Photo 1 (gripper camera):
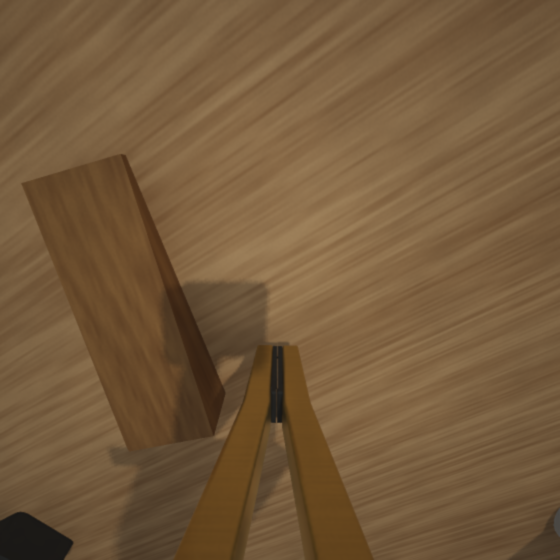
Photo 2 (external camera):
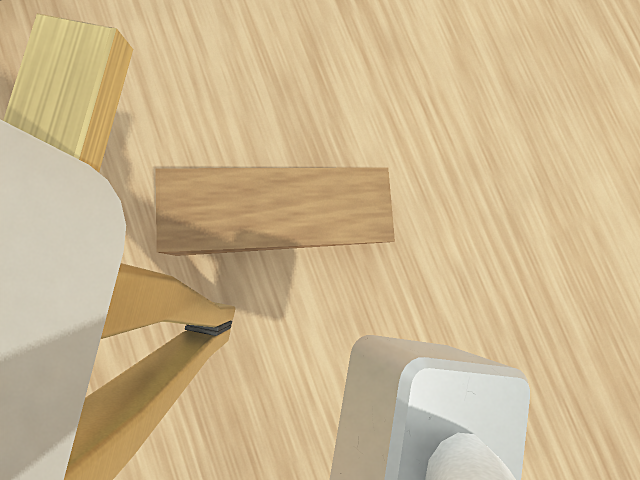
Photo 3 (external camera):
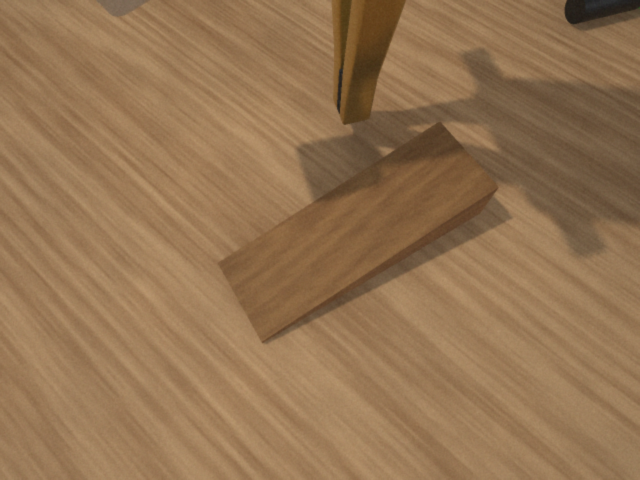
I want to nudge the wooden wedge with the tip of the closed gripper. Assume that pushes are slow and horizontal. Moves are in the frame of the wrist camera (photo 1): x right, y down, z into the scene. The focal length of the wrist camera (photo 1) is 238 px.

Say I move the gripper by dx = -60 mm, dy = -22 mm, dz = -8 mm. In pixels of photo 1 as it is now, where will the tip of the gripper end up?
[127, 310]

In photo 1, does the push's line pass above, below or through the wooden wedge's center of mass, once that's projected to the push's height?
Above it

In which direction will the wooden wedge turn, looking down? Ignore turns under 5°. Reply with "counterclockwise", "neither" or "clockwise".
counterclockwise

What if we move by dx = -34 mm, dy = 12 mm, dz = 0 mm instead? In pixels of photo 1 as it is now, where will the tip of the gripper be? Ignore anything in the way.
[199, 385]
